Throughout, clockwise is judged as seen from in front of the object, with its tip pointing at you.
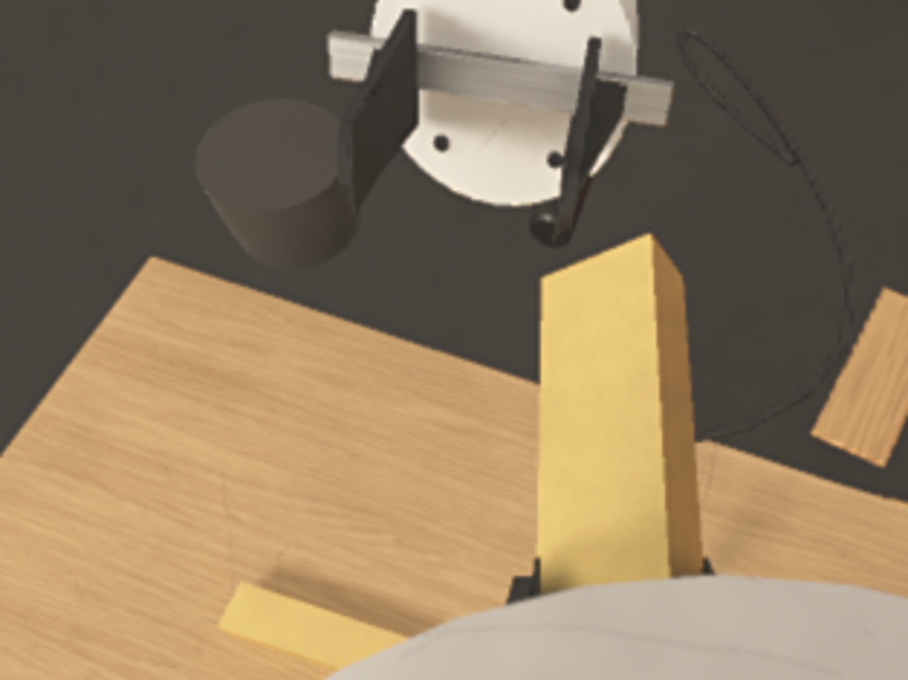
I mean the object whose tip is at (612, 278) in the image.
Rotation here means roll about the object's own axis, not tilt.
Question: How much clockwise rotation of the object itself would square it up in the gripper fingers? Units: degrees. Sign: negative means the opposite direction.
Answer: -31

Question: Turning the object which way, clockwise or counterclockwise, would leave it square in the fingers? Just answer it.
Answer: Counterclockwise
